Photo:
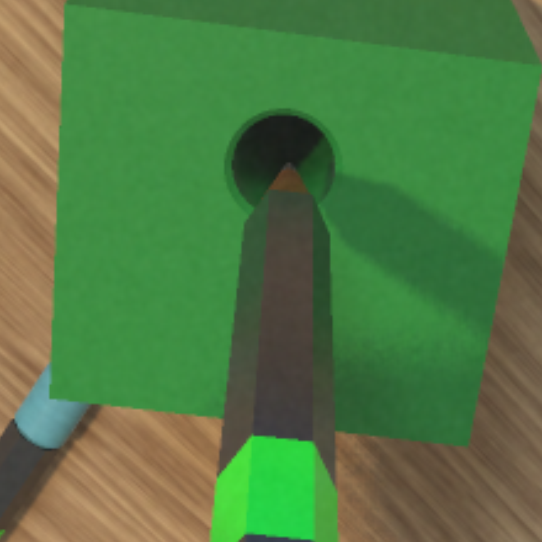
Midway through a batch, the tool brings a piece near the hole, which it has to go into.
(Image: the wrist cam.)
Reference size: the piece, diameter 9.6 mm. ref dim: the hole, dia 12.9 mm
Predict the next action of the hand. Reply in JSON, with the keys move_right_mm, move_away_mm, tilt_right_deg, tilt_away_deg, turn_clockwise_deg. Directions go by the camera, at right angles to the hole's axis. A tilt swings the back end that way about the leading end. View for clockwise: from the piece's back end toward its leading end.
{"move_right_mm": -0.7, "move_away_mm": 0.7, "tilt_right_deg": 0, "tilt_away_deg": 0, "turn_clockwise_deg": 0}

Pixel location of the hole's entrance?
(283, 169)

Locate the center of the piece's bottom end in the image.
(289, 166)

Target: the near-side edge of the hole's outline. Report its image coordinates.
(287, 116)

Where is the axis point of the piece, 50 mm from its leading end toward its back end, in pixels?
(283, 322)

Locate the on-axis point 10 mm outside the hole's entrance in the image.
(281, 194)

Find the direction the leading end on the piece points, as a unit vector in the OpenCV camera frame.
[0.00, -0.54, 0.84]

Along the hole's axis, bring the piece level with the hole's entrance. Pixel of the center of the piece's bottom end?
(289, 163)

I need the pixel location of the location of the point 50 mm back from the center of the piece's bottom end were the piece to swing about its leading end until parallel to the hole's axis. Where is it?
(280, 320)
